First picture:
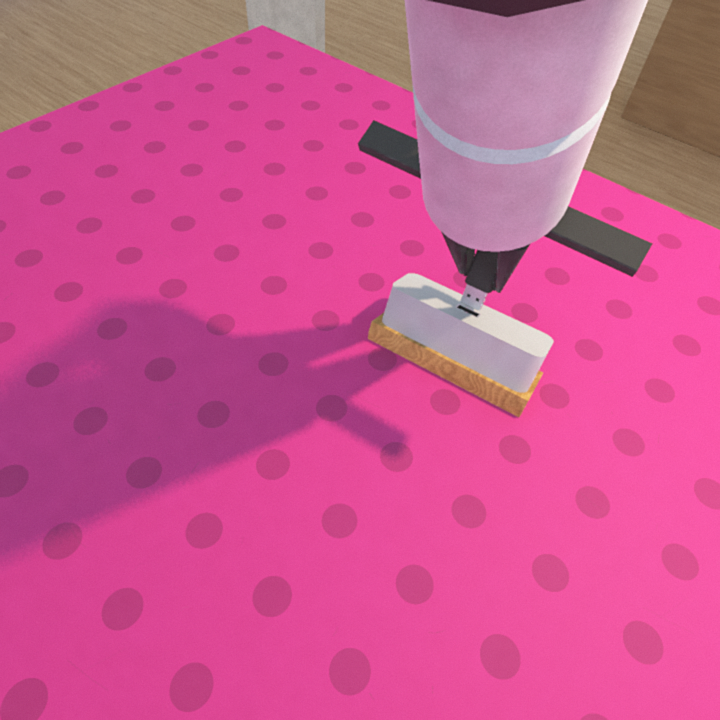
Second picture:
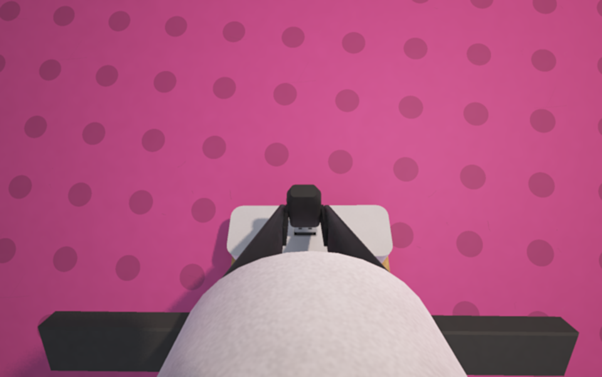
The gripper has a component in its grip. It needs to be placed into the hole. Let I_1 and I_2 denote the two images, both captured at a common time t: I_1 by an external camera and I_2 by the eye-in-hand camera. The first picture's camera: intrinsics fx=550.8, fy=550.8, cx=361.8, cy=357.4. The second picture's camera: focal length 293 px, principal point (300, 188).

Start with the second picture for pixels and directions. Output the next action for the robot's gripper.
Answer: It's lined up and straight, so guide it straight in.
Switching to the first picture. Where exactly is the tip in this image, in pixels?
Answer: (470, 305)
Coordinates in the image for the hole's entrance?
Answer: (468, 310)
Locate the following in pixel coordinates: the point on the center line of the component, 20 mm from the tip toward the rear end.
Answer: (483, 273)
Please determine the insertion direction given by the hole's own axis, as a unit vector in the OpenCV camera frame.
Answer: [-0.24, 0.80, 0.55]
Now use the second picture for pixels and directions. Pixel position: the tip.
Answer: (305, 228)
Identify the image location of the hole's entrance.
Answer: (305, 231)
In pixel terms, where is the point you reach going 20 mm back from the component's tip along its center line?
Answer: (304, 213)
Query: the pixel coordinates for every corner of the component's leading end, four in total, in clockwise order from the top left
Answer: (294, 224), (316, 224), (316, 232), (294, 232)
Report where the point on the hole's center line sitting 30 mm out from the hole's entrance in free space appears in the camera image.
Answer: (303, 208)
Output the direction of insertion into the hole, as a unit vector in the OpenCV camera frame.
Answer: [0.04, 0.49, 0.87]
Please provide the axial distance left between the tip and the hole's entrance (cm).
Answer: 0.4
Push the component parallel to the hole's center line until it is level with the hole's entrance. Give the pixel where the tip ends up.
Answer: (305, 230)
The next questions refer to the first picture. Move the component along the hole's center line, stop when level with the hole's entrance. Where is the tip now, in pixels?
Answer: (468, 310)
